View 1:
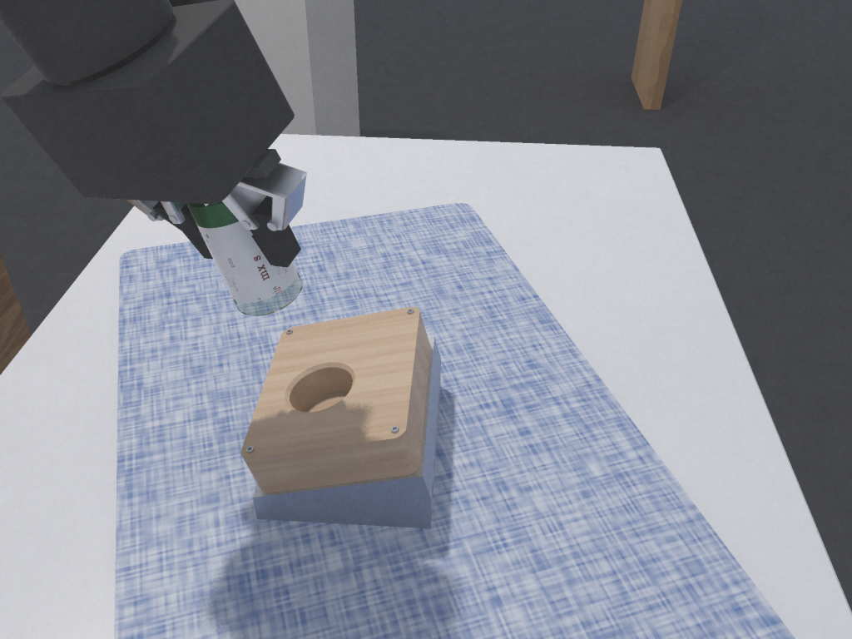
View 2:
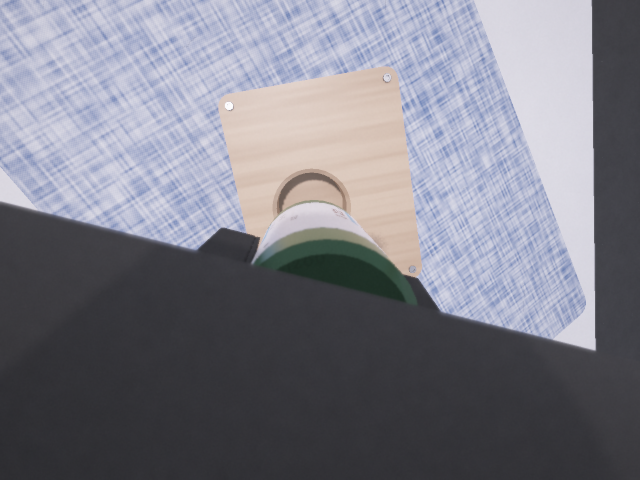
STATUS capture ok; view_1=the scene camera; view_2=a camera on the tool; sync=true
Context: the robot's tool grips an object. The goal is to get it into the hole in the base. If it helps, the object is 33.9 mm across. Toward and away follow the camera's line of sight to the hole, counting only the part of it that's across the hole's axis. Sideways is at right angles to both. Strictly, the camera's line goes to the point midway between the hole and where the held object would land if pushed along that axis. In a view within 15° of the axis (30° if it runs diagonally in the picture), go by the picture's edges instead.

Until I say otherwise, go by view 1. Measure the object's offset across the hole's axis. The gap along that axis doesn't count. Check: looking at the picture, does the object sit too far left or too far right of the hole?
Too far left

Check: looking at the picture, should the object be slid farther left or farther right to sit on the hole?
Farther right

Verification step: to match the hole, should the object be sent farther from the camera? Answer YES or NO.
YES

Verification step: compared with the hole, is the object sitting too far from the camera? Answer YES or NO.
NO

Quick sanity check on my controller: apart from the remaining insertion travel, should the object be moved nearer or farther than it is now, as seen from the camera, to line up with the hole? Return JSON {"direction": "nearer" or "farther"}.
{"direction": "farther"}
